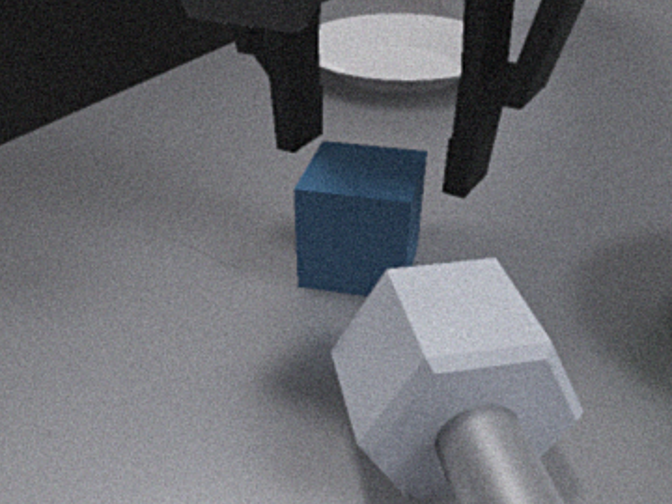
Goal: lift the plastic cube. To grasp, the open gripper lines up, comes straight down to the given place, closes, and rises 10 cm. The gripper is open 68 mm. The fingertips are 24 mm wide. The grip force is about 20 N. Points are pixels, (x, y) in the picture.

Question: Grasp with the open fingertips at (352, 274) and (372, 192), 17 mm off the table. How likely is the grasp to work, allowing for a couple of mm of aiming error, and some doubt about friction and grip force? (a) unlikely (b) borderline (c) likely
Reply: c
